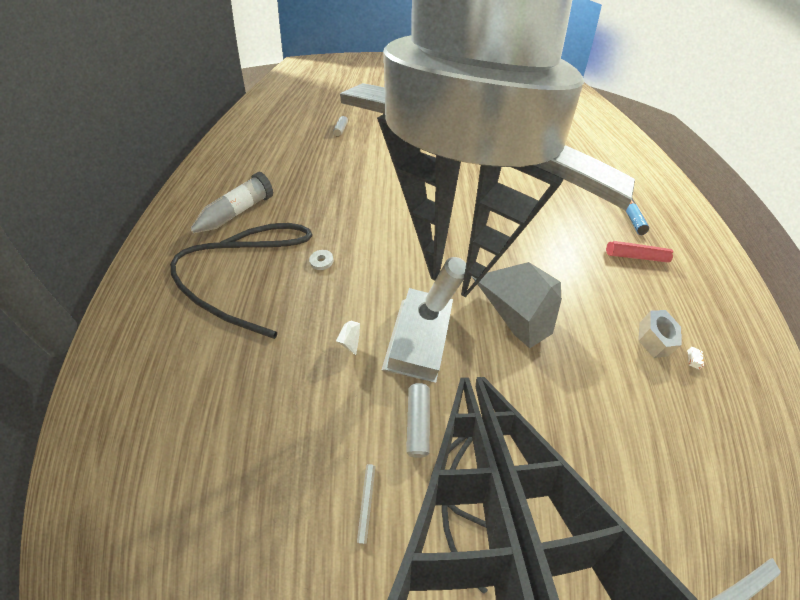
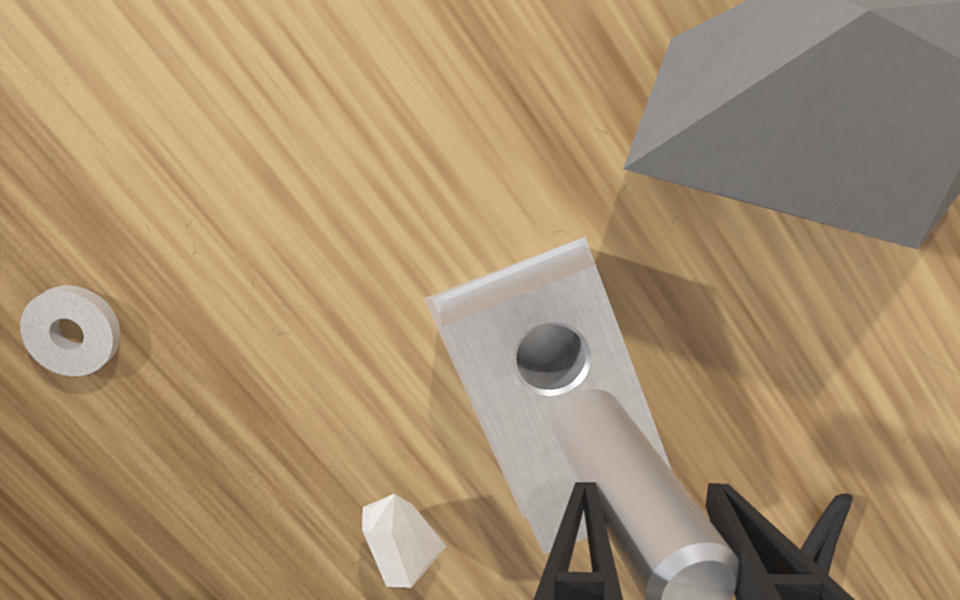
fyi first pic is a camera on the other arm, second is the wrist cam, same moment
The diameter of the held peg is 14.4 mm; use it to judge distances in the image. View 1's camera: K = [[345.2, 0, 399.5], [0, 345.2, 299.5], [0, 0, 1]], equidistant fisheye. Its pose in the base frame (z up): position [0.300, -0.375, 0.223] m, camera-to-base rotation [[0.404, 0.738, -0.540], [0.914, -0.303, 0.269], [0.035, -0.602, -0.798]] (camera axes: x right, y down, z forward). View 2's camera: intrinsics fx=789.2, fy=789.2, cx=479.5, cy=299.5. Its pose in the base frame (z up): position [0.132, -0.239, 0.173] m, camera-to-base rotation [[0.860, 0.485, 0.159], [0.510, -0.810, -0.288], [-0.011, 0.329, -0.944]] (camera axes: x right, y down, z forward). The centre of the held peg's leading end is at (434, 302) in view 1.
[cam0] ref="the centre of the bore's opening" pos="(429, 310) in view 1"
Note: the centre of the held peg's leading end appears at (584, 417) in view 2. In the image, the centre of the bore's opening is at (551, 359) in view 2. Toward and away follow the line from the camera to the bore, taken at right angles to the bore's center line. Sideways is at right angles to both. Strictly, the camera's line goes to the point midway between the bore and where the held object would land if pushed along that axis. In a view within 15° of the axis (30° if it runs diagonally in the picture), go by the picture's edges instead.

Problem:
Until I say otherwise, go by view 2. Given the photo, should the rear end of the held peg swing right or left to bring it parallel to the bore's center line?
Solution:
Left

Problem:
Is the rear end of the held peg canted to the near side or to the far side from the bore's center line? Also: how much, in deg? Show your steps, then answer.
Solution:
If it were straight, the held peg would be seen about 28° from end-on
It's seen about 37° from end-on
Its rear end leans 37 - 28 = 9° to the far side, so its tip points to the near side
=> 9 degrees to the far side

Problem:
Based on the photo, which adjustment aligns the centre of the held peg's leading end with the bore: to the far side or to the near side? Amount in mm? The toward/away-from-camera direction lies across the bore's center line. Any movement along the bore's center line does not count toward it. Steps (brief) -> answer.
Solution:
View 2: tip at (584, 417), bore at (551, 359)
View 1: tip at (434, 302), bore at (429, 310)
Let g be the gap along the axis, d the offset away from view 2's camera, and s the offset to the right in view 2
s ≈ 1.8 mm
In view 2 it looks 12.7 mm out along the axis: 0.4 g + 0.92 d - 0.01 s = 12.7
In view 1 it looks 6.3 mm out along the axis: 0.59 g - 0.81 d + 0.04 s = 6.3
Solving: g = 18.5 mm, d = 5.8 mm
=> 5.8 mm to the near side

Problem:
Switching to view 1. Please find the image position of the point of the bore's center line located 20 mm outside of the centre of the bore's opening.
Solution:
(434, 294)

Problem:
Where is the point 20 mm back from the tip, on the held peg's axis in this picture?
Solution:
(443, 289)

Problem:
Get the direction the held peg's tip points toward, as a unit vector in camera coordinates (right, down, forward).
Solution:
[-0.18, 0.44, 0.88]

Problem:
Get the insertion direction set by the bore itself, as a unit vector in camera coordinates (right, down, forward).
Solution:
[-0.11, 0.59, 0.80]

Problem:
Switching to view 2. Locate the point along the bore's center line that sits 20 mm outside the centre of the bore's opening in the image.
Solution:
(566, 398)

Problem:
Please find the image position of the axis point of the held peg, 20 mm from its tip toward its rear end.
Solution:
(623, 477)

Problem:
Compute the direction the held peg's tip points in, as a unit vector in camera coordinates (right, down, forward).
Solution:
[-0.21, -0.38, 0.90]

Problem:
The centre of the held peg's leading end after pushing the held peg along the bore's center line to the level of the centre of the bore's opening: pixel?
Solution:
(568, 379)

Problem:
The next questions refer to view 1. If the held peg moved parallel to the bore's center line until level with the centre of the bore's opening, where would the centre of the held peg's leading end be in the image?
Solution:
(430, 317)
